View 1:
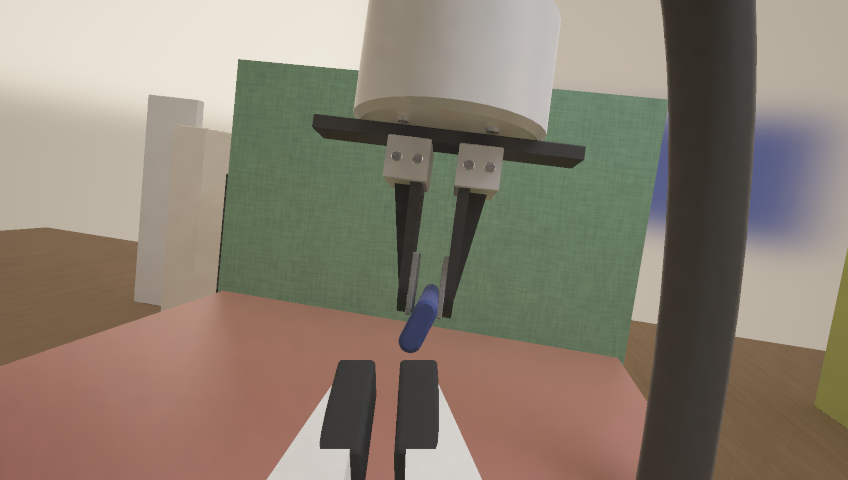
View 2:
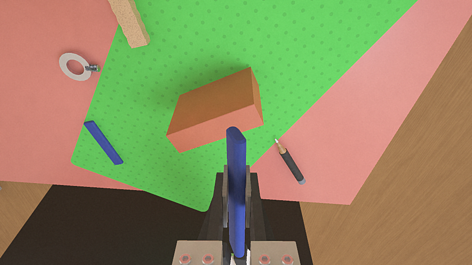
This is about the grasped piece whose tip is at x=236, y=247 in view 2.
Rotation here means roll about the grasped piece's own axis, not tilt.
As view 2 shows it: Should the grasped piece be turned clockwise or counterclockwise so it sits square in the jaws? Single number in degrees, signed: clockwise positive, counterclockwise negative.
+20.0
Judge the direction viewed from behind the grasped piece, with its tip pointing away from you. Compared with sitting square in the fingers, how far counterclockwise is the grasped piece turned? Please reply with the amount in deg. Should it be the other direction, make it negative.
+20.0
